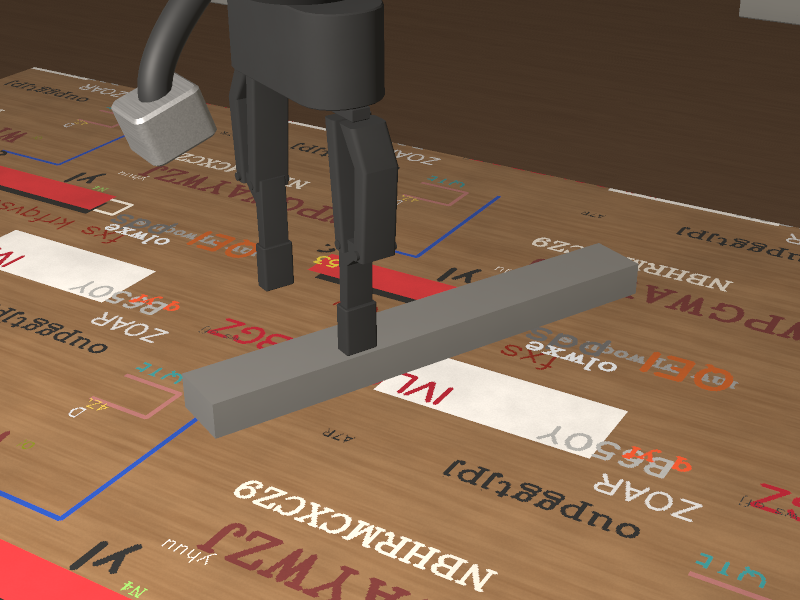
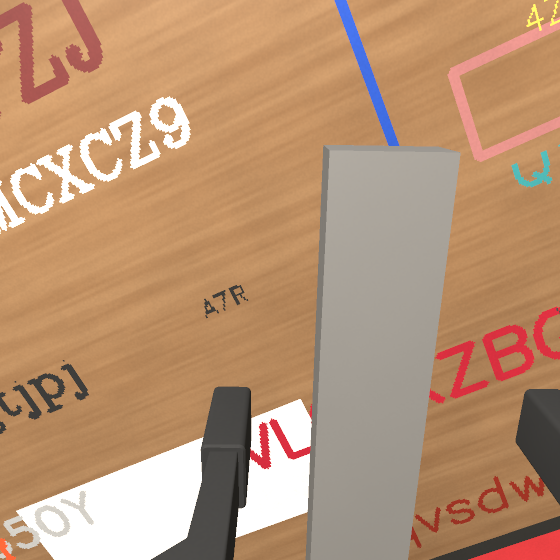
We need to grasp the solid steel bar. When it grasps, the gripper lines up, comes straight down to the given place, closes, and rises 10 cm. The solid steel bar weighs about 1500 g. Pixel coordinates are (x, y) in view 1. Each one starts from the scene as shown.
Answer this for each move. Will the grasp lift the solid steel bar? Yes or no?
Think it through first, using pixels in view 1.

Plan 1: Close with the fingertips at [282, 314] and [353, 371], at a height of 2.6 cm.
Way in: clear.
Between the pads: nothing. They close 0.6 cm short of it.
Answer: No

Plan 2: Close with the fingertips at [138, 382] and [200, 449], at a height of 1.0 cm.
Way in: clear.
Between the pads: nothing. They close 0.8 cm to the side of it.
Answer: No
